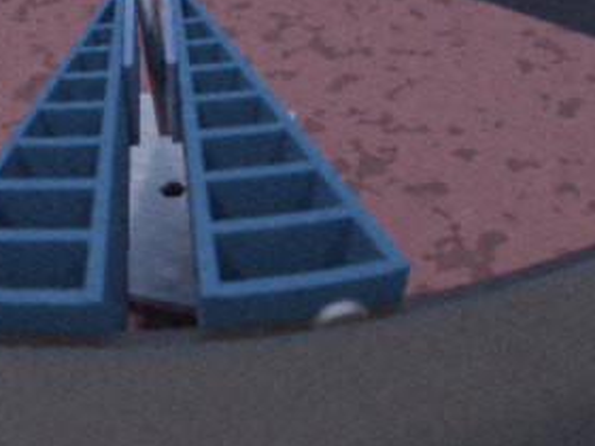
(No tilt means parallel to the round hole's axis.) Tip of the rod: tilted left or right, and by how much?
Right by 5°

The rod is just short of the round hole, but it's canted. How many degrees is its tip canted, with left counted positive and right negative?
-5°

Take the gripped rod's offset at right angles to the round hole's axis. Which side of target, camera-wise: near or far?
Far.

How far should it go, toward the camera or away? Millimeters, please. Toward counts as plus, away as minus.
+6.7 mm

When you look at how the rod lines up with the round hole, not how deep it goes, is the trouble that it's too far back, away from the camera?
Yes

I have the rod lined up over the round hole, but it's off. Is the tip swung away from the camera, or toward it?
Toward the camera.

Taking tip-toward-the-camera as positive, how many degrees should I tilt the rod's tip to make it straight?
-30 degrees
